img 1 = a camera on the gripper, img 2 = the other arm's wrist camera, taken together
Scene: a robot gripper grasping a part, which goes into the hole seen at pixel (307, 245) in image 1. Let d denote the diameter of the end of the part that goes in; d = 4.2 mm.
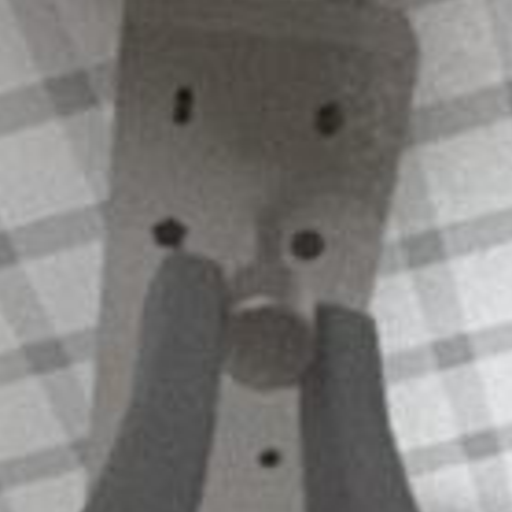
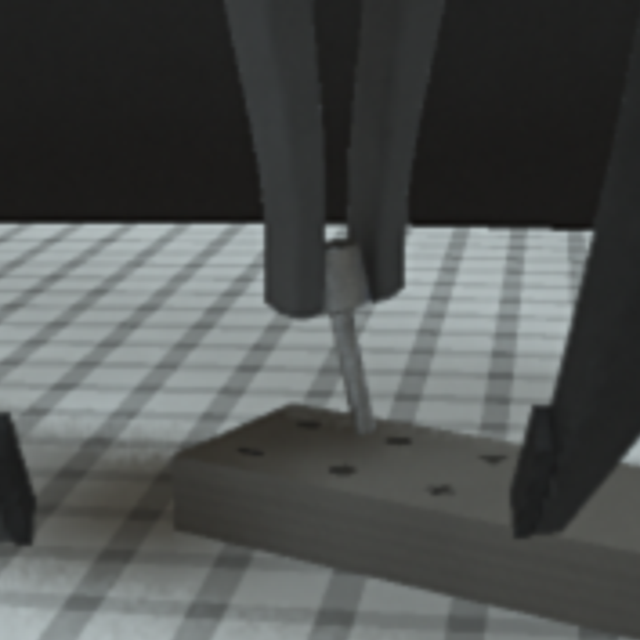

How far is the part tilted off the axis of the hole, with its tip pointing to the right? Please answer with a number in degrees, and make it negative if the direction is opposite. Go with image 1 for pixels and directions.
2
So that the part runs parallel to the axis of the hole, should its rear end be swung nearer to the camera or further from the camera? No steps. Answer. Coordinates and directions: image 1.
further
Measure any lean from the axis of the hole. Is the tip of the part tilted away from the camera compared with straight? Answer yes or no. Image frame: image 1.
yes
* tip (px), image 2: (365, 432)
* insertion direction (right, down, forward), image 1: [-0.04, -0.48, 0.88]
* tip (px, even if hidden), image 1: (266, 233)
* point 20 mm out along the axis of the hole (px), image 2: (398, 336)
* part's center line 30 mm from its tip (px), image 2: (332, 272)
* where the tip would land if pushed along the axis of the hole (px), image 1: (265, 222)
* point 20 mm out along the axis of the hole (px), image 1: (319, 331)
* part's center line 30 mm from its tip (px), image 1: (264, 329)
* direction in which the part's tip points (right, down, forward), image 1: [0.01, -0.31, 0.95]
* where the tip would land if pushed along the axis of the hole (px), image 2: (365, 447)
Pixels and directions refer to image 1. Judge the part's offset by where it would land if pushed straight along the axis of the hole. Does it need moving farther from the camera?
Yes.
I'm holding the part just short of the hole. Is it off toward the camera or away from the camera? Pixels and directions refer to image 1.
It's off toward the camera.
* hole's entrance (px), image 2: (398, 441)
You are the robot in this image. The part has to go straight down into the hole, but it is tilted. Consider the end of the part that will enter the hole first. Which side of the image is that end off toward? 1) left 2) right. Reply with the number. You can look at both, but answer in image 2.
2
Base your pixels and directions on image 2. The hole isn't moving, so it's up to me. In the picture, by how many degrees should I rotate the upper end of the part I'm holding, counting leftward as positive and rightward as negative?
-11°
